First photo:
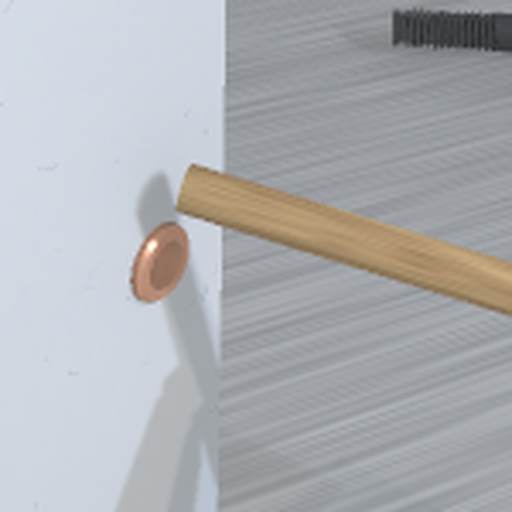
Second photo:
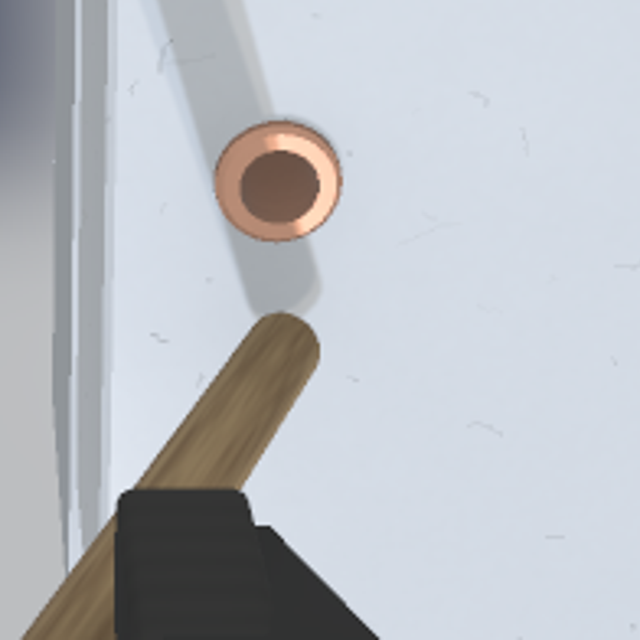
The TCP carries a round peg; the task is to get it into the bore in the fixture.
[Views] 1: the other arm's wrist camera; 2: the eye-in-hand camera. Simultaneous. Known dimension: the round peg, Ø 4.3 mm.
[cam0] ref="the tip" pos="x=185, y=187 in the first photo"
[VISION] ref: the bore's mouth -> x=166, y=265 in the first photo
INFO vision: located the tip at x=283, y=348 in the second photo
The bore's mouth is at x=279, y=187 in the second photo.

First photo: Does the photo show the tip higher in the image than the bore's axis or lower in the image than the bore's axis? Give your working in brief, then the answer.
Tip at x=185, y=187, bore at x=166, y=265
Gap along the axis ≈ 2.2 mm
Pushed straight in, it lands at x=164, y=179
Its miss has a component of 78.2 px up in the image
Scale that way ≈ 11.64 px/mm
Offset = 78.2 / 11.64 = 6.7 mm
Final answer: Higher
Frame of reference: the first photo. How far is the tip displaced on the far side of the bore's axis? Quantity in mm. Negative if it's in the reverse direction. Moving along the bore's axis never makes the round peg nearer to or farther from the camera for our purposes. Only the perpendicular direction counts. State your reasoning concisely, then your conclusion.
The first photo: tip at x=185, y=187, bore at x=166, y=265
The second photo: tip at x=283, y=348, bore at x=279, y=187
Let g be the gap along the axis, d the offset away from the first photo's camera, and s the offset downward in the first photo
s ≈ -6.7 mm
In the first photo it looks -1.3 mm out along the axis: 0.86 g + 0.51 d + 0.01 s = -1.3
In the second photo it looks 8.9 mm out along the axis: 0.43 g - 0.78 d - 0.46 s = 8.9
Solving: g = 2.3 mm, d = -6.2 mm
Final answer: -6.2
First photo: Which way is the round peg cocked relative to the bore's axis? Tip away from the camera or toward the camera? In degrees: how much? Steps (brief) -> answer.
If it were straight, the round peg would be seen about 59° from end-on
It's seen about 80° from end-on
Its back end leans 80 - 59 = 21° away from the camera, so its tip points toward the camera
Final answer: 21° toward
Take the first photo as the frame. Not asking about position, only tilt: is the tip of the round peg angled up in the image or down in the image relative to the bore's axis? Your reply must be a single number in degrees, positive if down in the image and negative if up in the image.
6
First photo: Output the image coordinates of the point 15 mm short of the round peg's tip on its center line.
x=355, y=241
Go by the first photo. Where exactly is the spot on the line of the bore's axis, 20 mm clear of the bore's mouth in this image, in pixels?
x=358, y=352
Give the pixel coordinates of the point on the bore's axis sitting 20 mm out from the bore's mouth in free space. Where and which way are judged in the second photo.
x=333, y=355
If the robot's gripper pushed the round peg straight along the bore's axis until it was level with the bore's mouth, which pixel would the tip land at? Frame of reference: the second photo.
x=278, y=330
